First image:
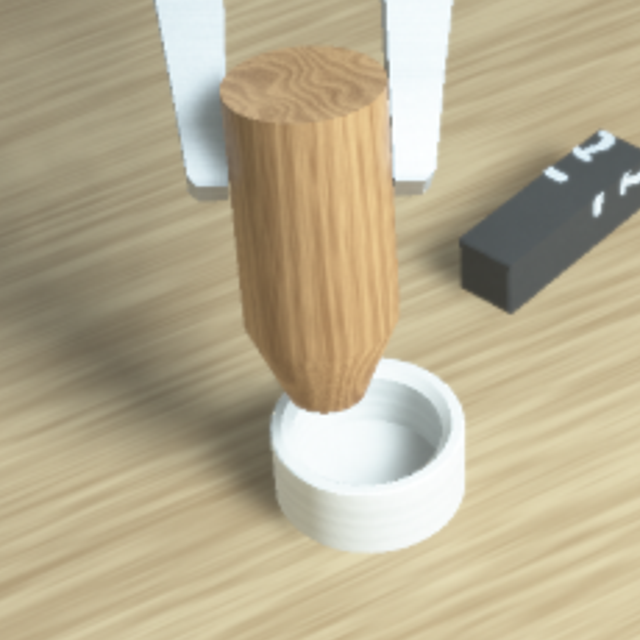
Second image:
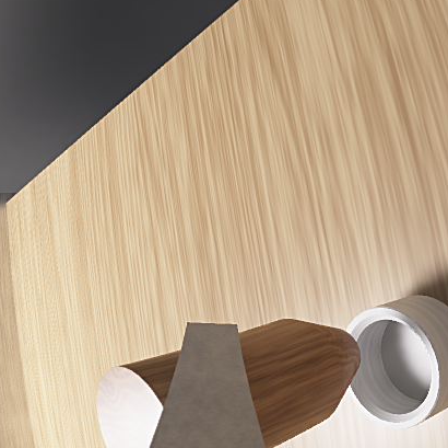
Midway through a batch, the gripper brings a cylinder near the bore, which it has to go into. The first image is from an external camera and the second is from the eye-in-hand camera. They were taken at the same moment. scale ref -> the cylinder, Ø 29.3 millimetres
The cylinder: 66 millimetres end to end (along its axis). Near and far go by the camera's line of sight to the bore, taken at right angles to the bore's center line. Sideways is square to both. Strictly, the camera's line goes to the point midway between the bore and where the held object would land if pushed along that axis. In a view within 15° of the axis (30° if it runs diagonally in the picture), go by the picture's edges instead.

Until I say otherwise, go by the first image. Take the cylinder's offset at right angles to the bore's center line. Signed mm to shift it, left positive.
-7.2 mm
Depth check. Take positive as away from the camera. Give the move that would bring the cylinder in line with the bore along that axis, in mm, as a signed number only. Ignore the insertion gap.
+5.9
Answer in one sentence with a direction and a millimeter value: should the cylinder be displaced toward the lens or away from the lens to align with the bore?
It should be displaced 5.9 mm away from the lens.
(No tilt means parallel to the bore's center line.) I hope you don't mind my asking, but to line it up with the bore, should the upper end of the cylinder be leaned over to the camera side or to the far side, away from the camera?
Camera side
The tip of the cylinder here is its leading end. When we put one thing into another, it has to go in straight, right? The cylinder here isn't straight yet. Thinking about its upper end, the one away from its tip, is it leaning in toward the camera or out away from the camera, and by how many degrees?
Out away from the camera, 8.3 degrees.
